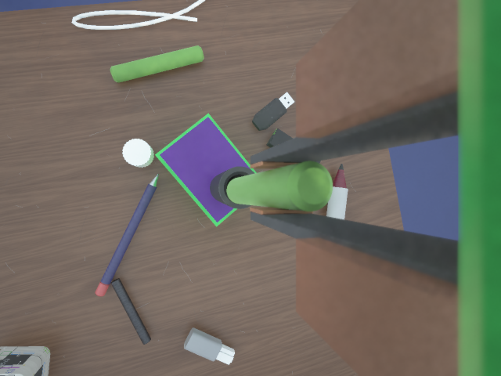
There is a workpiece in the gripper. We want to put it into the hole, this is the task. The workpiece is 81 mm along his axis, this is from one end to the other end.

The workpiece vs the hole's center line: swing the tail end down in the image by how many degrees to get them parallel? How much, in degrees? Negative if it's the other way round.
+1
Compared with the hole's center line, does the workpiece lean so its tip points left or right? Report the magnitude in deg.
left, 5°
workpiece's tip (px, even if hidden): (238, 190)
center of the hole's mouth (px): (240, 187)
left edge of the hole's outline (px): (226, 187)
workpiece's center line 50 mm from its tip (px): (272, 188)
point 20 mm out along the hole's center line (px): (247, 187)
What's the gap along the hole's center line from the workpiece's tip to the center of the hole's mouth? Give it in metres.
Unclear from nearly end-on: roughly 0.000 to 0.011 m. A look from the side would settle it.
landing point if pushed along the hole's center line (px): (238, 190)
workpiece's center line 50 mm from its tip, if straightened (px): (260, 191)
